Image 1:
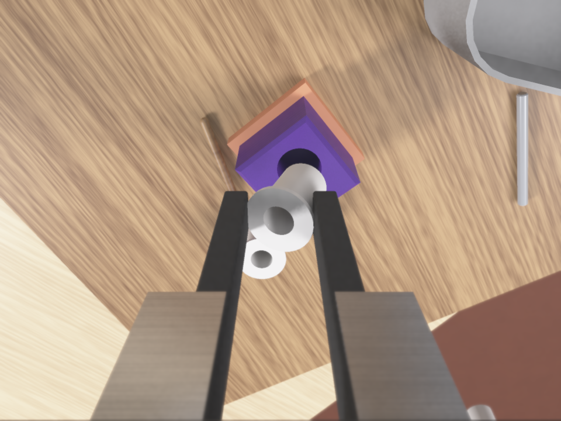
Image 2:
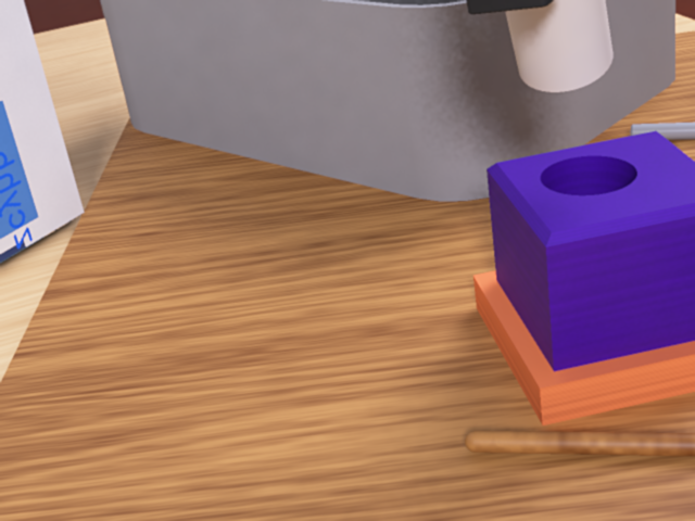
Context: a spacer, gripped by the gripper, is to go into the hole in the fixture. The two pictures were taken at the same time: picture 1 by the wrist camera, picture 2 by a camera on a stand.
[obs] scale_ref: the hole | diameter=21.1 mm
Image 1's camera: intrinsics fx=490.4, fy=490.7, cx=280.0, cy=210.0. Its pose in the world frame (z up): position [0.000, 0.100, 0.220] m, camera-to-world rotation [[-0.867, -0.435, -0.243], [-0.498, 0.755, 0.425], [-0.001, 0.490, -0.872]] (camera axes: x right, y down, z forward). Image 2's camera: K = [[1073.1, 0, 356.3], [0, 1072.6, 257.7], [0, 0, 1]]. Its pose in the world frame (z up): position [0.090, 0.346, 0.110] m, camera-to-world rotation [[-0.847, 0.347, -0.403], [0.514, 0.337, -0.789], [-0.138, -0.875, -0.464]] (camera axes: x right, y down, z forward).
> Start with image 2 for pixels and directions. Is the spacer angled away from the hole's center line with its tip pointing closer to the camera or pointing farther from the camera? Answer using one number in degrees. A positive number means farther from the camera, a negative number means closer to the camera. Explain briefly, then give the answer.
If it were straight, the spacer would be seen about 71° from end-on
It's seen about 53° from end-on
Its back end leans 71 - 53 = 18° closer to the camera, so its tip points farther from the camera
Answer: 18
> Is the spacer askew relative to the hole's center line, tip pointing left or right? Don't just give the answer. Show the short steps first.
Tip at (565, 61)
10 mm back along its center line: (558, 23)
If it were straight, that would be at (563, 15)
The difference has a component of 5.1 px left
At about 4.92 px/mm, that's 5.1 / 4.92 = 1.0 mm
Its back end leans asin(1.0 / 10) = 6° that way, so its tip points right
Answer: right
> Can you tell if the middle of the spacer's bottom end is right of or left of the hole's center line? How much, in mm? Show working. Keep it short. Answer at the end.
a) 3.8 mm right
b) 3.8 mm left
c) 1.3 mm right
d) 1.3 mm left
Tip at (565, 61), hole at (588, 175)
Gap along the axis ≈ 25.7 mm
Pushed straight in, it lands at (570, 171)
Its miss has a component of 17.3 px left
Scale that way ≈ 4.59 px/mm
Offset = 17.3 / 4.59 = 3.8 mm
Answer: b
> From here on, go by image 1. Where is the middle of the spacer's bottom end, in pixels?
(303, 185)
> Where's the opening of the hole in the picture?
(299, 169)
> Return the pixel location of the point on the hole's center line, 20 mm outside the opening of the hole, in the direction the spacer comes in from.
(300, 188)
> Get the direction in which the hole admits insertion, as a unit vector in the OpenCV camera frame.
[0.00, -0.49, 0.87]
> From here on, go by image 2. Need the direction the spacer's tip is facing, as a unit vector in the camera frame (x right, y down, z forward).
[0.28, 0.66, 0.69]
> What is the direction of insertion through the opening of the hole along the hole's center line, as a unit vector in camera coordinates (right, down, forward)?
[0.14, 0.88, 0.46]
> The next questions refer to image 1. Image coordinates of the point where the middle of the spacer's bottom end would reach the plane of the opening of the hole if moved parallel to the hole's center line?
(301, 160)
